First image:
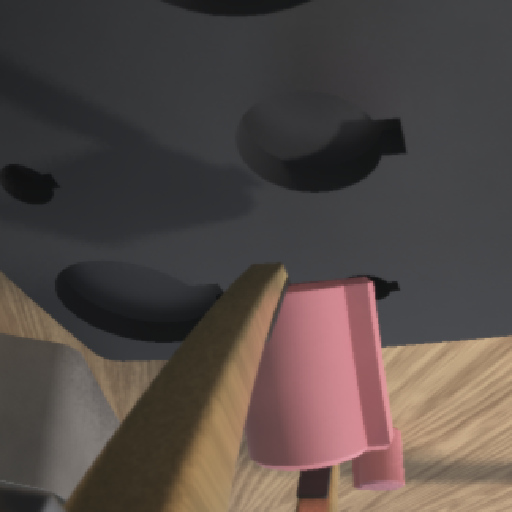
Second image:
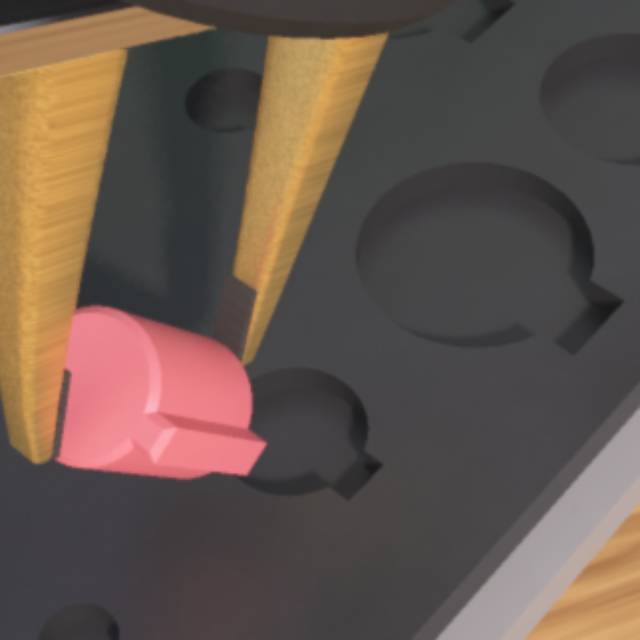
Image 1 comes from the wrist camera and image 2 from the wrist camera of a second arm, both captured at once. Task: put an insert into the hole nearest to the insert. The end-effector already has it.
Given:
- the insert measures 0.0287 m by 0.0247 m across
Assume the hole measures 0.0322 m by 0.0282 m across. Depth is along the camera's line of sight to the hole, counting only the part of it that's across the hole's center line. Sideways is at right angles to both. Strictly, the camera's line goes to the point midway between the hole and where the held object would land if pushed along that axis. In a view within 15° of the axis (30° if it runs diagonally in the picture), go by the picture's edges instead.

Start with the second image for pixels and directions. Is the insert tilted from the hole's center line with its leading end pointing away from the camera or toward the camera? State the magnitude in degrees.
22 deg away

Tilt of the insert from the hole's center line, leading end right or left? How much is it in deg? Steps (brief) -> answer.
Leading end at [189, 407]
30 mm back along its center line: [95, 387]
If it were straight, that would be at [161, 302]
The difference has a component of 82.1 px left
At about 6.59 px/mm, that's 82.1 / 6.59 = 12.5 mm
Its rear end leans asin(12.5 / 30) = 25° that way, so its leading end points right
Answer: 25 deg right

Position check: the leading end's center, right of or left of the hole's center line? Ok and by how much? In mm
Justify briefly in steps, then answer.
Leading end at [189, 407], hole at [292, 429]
Gap along the axis ≈ 20.0 mm
Pushed straight in, it lands at [205, 465]
Its miss has a component of 92.5 px left
Scale that way ≈ 5.44 px/mm
Offset = 92.5 / 5.44 = 17.0 mm
Answer: 17.0 mm left

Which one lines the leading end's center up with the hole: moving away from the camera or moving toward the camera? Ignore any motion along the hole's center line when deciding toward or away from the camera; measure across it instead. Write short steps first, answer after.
The second image: leading end at [189, 407], hole at [292, 429]
The first image: leading end at [286, 285], hole at [308, 146]
Let g be the gap along the axis, d the offset away from the second image's camera, and s the offset to the right in the second image
s ≈ -17.0 mm
In the second image it looks 6.8 mm out along the axis: 0.53 g + 0.84 d + 0.05 s = 6.8
In the first image it looks 26.5 mm out along the axis: 0.75 g - 0.2 d - 0.63 s = 26.5
Solving: g = 20.1 mm, d = -3.6 mm
Answer: away
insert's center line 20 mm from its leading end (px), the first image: [300, 388]
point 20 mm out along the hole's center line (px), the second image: [282, 369]
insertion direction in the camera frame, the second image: [0.03, 0.55, 0.84]
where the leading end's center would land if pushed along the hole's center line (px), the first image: [294, 200]
